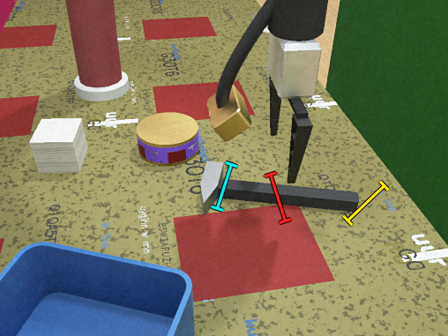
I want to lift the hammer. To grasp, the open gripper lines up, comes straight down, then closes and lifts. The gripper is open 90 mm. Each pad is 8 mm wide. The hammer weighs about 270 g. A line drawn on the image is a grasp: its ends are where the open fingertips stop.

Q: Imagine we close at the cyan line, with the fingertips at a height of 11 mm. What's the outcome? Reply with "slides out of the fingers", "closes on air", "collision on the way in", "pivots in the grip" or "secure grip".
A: secure grip
